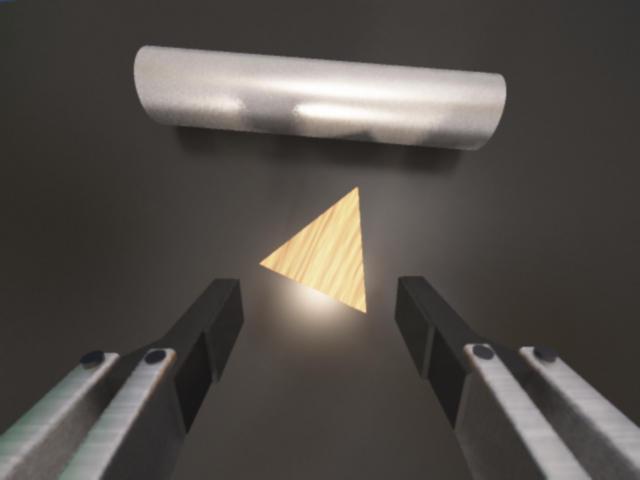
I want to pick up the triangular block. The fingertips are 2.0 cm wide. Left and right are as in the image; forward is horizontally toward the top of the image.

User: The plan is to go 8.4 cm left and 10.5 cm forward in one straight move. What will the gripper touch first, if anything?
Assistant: The triangular block
